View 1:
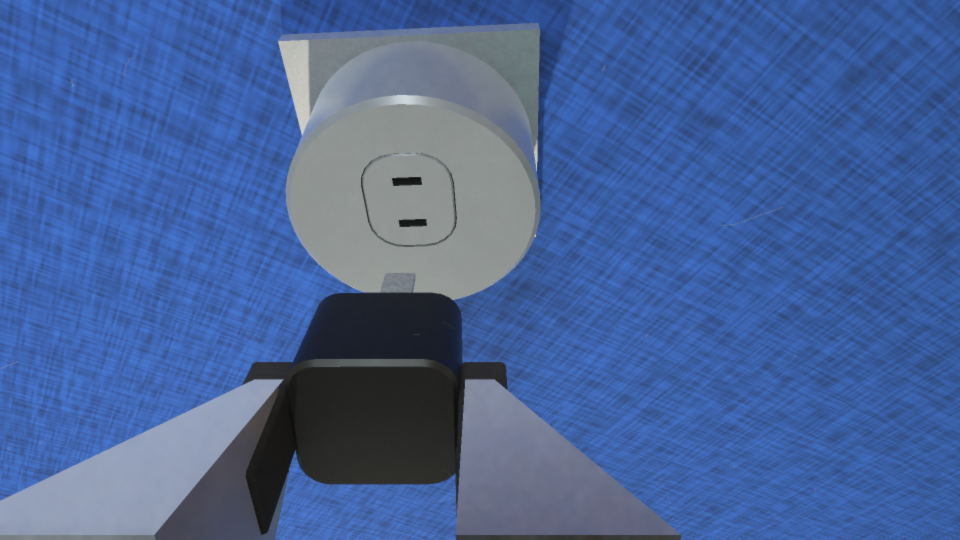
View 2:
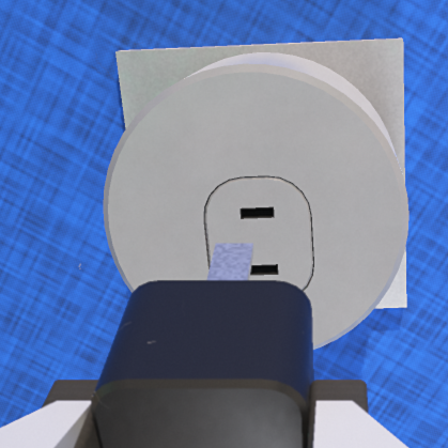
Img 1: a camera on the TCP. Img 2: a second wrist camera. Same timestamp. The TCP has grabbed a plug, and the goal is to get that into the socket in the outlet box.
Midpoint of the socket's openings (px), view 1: (410, 202)
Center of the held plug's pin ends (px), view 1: (402, 301)
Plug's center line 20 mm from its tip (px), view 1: (390, 353)
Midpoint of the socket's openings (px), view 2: (259, 241)
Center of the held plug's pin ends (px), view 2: (237, 276)
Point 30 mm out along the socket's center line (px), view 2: (242, 293)
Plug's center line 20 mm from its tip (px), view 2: (223, 352)
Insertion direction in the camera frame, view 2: [0.01, -0.33, 0.94]
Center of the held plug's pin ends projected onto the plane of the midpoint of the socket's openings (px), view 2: (256, 224)
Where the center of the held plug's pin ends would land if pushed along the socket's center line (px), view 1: (412, 214)

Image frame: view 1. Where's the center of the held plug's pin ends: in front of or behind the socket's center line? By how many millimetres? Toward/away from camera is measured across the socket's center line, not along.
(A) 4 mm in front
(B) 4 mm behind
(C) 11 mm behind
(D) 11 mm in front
B

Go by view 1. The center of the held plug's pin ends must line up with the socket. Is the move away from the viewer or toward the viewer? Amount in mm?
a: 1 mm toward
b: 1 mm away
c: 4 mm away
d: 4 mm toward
d

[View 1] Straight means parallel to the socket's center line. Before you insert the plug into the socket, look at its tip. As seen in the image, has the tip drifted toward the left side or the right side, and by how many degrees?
The right side, 3 degrees

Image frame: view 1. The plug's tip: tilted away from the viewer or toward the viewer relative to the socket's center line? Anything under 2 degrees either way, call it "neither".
Away

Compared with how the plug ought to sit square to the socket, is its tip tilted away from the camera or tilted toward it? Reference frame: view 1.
Away from the camera

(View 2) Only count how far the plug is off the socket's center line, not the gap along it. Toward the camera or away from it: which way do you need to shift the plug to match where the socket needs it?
Away

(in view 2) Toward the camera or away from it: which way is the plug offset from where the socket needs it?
Toward

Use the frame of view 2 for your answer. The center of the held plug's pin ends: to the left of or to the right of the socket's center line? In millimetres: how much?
Left, 2 mm
